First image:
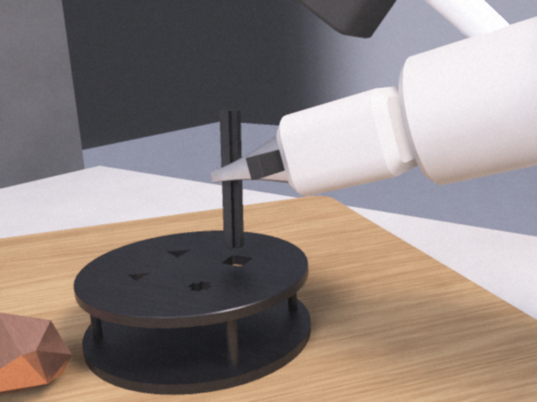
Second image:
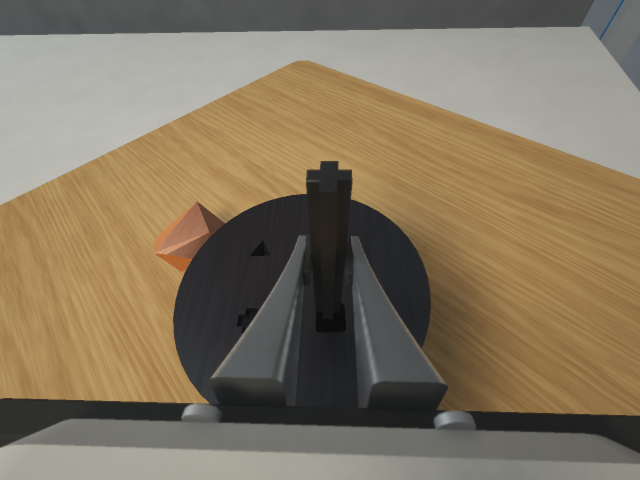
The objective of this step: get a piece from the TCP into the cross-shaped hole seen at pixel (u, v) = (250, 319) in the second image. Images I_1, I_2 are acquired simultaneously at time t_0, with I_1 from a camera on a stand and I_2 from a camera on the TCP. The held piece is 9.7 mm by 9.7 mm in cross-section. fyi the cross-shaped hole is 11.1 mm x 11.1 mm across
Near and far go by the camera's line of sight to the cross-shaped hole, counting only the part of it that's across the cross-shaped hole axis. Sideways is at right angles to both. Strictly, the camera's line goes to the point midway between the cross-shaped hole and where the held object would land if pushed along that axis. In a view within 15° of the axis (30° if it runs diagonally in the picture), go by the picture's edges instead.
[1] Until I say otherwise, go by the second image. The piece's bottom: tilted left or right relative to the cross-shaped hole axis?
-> Left
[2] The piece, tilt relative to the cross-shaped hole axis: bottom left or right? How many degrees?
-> Left, 4°
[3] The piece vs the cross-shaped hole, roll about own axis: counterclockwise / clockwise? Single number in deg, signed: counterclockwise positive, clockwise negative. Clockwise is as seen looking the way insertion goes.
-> -1
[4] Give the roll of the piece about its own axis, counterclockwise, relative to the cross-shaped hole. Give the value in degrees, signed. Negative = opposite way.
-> -1
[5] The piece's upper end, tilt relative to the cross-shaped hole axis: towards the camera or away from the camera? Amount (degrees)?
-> Towards, 2°
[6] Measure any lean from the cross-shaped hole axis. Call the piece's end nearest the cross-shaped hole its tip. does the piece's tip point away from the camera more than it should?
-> yes
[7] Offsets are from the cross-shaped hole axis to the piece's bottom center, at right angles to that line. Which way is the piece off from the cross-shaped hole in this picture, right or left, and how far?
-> Right, 30.9 mm
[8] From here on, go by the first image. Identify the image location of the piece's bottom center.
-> (234, 246)
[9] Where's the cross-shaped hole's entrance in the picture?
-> (200, 285)
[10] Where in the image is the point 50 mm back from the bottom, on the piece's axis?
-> (231, 148)
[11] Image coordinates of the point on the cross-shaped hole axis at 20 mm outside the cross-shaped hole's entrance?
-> (196, 245)
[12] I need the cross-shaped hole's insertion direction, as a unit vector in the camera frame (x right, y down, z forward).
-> [0.05, 0.96, 0.27]
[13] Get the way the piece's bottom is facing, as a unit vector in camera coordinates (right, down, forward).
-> [0.02, 0.98, 0.21]
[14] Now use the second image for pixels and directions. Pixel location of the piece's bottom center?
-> (327, 307)
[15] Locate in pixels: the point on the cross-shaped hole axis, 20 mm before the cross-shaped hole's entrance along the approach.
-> (235, 299)
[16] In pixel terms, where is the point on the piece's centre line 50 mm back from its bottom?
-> (328, 231)
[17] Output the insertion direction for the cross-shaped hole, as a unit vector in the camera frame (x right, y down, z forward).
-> [0.09, 0.60, 0.80]
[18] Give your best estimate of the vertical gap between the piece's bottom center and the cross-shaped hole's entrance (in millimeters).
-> 8.0 mm
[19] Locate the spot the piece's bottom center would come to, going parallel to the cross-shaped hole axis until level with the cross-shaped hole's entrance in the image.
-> (329, 315)
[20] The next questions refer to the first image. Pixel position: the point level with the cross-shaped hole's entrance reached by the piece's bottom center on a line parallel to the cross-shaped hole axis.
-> (235, 260)
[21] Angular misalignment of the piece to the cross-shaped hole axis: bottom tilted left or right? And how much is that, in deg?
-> Left, 3°
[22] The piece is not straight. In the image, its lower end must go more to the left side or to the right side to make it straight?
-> right
